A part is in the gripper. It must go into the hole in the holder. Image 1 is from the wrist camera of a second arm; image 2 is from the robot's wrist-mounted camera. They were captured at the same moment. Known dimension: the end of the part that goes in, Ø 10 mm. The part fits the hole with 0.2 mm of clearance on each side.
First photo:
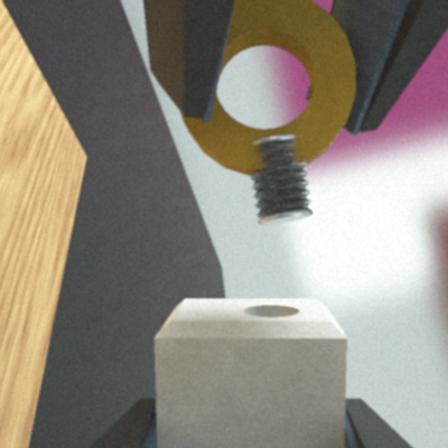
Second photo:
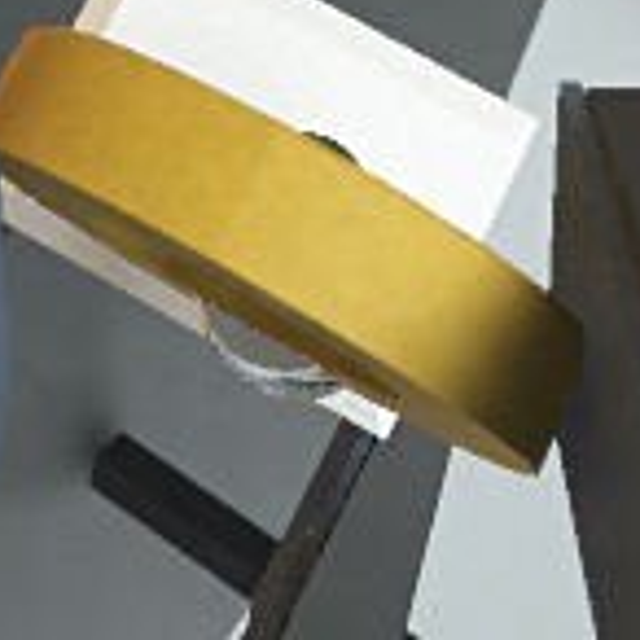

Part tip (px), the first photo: (286, 220)
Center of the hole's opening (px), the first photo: (271, 310)
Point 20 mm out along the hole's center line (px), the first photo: (272, 199)
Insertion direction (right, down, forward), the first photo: [0.00, 0.99, 0.14]
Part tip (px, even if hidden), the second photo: (300, 309)
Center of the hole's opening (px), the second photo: (297, 211)
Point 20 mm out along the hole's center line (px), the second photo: (301, 228)
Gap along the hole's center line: 17 mm
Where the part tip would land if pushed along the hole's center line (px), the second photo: (298, 284)
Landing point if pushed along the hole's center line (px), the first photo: (285, 315)

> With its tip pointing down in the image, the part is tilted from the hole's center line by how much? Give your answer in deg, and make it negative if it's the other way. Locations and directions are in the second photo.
+12

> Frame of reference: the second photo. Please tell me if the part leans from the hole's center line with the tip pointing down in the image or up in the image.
Down

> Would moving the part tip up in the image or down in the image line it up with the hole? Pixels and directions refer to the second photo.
Up

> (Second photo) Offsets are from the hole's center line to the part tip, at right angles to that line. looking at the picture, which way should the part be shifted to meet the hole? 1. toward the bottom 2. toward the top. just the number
2

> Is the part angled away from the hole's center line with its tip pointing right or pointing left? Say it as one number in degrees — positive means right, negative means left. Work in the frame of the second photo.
+4

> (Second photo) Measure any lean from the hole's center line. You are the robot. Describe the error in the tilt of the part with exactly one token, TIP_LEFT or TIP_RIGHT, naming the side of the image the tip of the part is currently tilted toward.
TIP_RIGHT
